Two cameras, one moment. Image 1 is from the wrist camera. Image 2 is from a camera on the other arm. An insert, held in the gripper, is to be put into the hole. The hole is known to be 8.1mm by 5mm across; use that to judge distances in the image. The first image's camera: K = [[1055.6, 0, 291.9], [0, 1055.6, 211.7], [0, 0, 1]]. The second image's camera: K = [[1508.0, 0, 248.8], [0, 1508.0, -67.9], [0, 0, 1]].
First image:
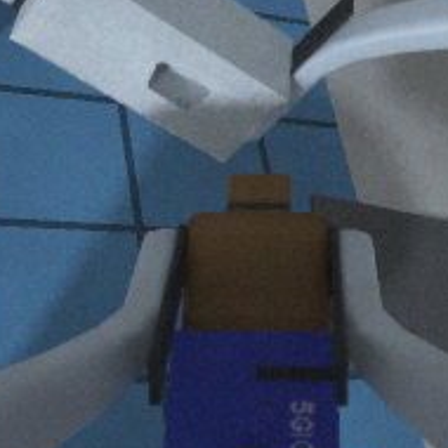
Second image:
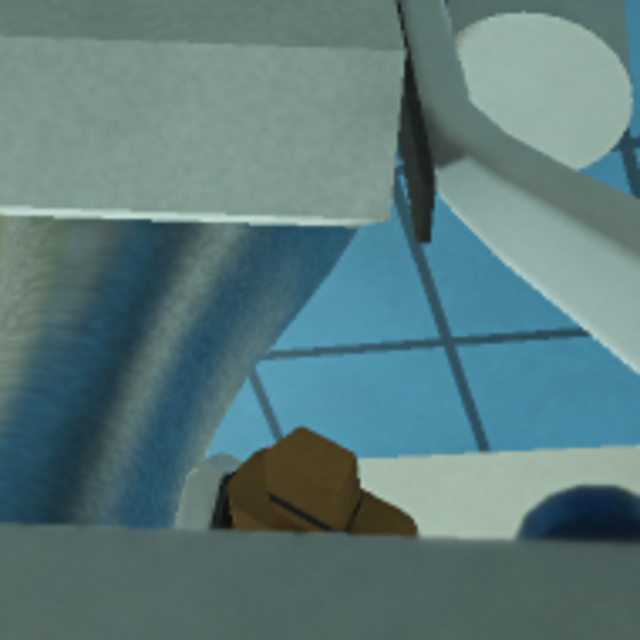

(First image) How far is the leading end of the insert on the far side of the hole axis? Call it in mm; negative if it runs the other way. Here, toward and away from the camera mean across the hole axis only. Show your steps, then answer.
The first image: tip at (260, 183), hole at (176, 87)
The second image: tip at (313, 456), hole at (205, 189)
Let g be the gap along the axis, d the offset away from the first image's camera, and s the offset to the right in the first image
s ≈ 11.9 mm
In the first image it looks 9.0 mm out along the axis: 0.63 g + 0.77 d - 0.05 s = 9.0
In the second image it looks 20.0 mm out along the axis: 0.84 g - 0.48 d + 0.27 s = 20.0
Solving: g = 18.5 mm, d = -2.7 mm
Answer: -2.7
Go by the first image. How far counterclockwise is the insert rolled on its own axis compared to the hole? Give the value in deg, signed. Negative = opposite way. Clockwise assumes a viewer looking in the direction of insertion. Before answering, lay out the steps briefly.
Across its tip, its midline runs from (229, 183) to (290, 183)
Matched to the hole, that would run from (235, 172) to (284, 193)
So it's rolled about 38° counterclockwise
Answer: 38
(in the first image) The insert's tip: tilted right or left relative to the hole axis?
left
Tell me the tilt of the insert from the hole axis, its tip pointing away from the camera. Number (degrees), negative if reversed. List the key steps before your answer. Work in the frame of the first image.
If it were straight, the insert would be seen about 44° from end-on
It's seen about 55° from end-on
Its tail end leans 55 - 44 = 11° away from the camera, so its tip points toward the camera
Answer: -11
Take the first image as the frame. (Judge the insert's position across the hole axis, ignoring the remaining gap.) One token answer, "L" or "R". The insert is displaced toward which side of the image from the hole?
R
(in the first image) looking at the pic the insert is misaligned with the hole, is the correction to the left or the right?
to the left
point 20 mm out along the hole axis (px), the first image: (156, 193)
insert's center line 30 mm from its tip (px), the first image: (253, 423)
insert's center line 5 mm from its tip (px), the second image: (319, 499)
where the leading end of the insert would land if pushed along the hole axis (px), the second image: (328, 256)
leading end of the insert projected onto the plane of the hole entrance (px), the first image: (269, 85)
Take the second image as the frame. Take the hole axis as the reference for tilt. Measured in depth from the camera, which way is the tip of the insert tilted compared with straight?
Toward the camera
